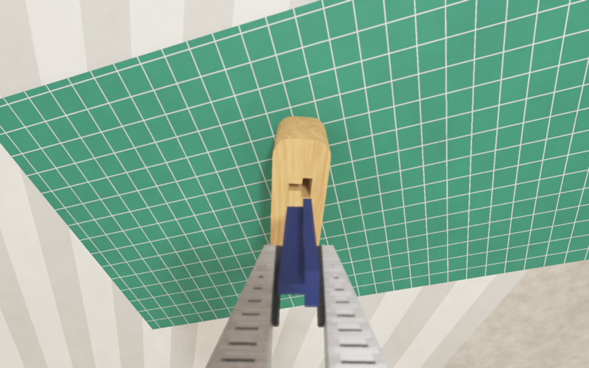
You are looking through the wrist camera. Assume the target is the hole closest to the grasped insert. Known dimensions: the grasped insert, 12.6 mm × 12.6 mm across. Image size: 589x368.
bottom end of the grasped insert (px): [299, 209]
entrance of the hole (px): [300, 187]
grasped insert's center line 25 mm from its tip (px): [298, 230]
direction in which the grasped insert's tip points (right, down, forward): [0.02, -0.28, 0.96]
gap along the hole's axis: 32.2 mm
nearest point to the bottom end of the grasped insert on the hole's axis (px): [300, 219]
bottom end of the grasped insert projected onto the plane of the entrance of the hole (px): [299, 179]
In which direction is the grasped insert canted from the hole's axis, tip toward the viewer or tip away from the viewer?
away
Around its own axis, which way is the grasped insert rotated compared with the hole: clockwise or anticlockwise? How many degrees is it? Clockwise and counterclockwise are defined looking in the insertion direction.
4 degrees anticlockwise
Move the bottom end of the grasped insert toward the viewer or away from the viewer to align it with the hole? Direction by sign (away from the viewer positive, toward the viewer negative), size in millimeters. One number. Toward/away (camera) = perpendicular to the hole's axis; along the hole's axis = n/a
+6.3
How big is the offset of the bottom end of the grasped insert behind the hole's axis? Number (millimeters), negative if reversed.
-6.3
